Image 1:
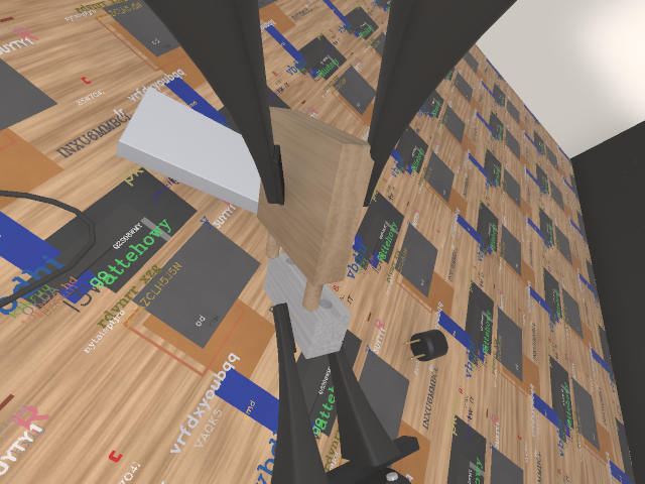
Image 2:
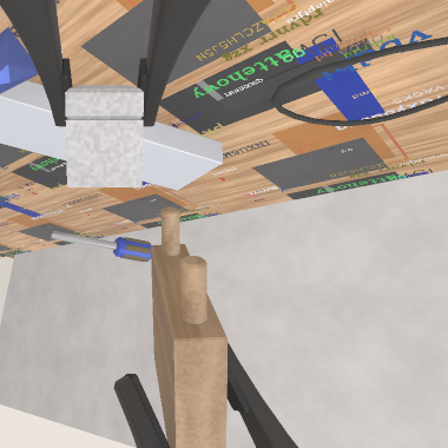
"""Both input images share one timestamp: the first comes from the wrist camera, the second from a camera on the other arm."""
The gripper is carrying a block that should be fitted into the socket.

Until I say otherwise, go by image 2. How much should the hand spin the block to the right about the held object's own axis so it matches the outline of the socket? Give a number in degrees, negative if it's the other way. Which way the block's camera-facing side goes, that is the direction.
1
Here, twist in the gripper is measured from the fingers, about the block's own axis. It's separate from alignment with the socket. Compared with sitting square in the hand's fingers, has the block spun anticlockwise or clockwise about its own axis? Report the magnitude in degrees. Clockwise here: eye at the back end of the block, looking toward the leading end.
30 degrees anticlockwise
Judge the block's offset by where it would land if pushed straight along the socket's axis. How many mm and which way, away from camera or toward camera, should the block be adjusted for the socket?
15.2 mm away from the camera.
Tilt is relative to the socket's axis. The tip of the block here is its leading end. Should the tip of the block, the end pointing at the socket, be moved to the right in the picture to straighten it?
Yes
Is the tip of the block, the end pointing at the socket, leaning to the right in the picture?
No
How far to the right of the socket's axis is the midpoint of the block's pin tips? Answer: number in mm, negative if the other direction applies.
22.6
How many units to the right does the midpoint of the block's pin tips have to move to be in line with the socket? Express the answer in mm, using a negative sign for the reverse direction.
-22.6
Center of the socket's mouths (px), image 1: (307, 280)
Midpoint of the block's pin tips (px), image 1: (289, 278)
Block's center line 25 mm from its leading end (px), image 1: (298, 224)
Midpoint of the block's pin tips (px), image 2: (179, 230)
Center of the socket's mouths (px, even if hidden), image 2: (104, 163)
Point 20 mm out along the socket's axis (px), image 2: (104, 223)
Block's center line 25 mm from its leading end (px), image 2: (181, 310)
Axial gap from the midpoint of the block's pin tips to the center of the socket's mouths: 15.5 mm
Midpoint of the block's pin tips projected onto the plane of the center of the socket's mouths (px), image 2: (182, 176)
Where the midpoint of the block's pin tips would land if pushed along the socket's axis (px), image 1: (282, 308)
